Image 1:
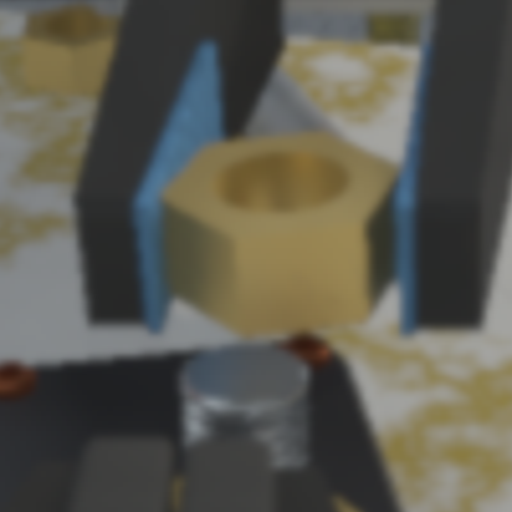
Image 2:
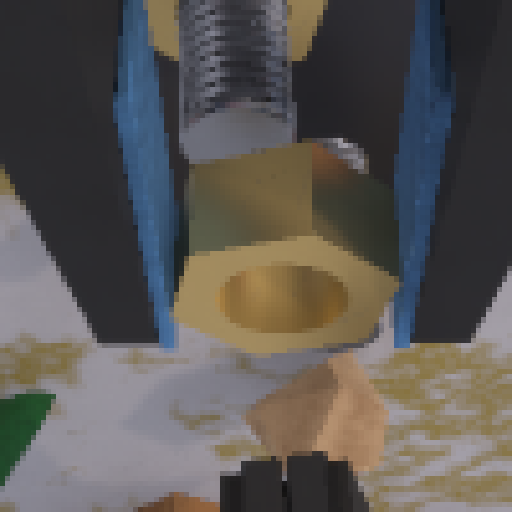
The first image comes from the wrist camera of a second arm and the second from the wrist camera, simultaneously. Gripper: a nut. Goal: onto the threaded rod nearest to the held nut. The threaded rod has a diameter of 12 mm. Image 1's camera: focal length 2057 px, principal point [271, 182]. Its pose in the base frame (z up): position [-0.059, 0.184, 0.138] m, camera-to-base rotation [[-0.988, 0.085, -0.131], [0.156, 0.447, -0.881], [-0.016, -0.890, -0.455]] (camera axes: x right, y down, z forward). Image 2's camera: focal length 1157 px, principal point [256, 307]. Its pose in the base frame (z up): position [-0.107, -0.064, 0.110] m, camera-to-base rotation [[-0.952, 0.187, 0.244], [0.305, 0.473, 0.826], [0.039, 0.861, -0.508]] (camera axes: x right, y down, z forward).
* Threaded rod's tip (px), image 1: [244, 372]
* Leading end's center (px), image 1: [287, 280]
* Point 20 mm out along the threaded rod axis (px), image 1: [238, 182]
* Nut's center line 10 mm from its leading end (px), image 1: [281, 183]
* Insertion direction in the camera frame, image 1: [0.02, 0.89, 0.46]
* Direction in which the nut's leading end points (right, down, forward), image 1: [0.06, 0.89, 0.45]
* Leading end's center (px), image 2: [282, 209]
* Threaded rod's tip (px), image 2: [237, 143]
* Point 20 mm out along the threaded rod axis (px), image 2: [244, 313]
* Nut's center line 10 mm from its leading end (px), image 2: [282, 298]
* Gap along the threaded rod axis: 9.4 mm
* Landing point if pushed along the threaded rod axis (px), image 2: [277, 132]
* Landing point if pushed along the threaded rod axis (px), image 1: [289, 367]
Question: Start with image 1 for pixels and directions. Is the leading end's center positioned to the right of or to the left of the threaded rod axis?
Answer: Right
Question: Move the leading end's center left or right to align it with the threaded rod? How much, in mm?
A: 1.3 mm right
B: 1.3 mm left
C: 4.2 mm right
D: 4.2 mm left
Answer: D
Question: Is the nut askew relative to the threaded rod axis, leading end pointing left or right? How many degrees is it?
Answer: Right, 2.5°
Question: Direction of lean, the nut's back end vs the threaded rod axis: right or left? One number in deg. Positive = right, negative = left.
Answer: -2.5
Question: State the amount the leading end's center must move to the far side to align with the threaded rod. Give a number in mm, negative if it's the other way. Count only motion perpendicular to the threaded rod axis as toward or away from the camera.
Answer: -0.7
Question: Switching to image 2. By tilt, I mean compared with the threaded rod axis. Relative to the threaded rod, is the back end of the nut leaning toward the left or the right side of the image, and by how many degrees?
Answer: Toward the left side, 2.5 degrees
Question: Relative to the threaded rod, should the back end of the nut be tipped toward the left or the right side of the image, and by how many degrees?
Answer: Toward the right side, 2.5 degrees
